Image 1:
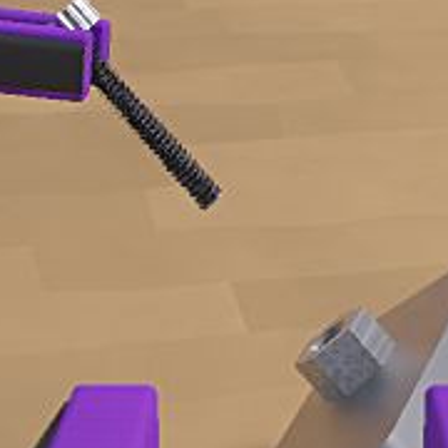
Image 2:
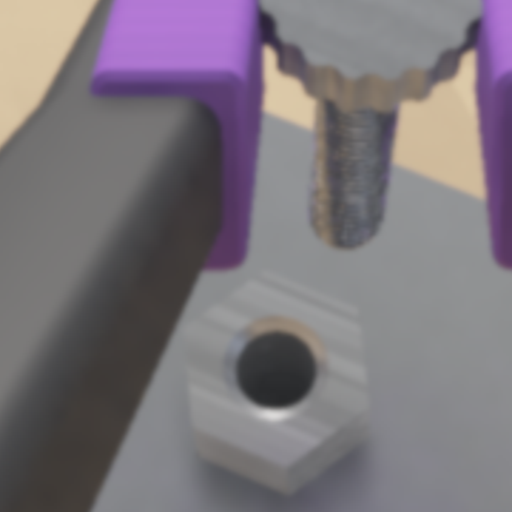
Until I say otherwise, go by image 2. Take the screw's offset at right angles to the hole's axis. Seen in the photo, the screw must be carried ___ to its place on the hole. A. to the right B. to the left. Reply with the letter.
B
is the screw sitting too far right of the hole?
yes
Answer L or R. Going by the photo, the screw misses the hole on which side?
R
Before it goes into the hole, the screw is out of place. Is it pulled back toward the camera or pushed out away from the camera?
Pushed out
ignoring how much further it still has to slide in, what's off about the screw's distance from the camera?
it's too far
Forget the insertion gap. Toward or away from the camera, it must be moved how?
Toward the camera
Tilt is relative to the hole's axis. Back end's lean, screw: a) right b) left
a
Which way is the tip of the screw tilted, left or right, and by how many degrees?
Left, 3 degrees
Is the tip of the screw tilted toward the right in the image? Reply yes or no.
no
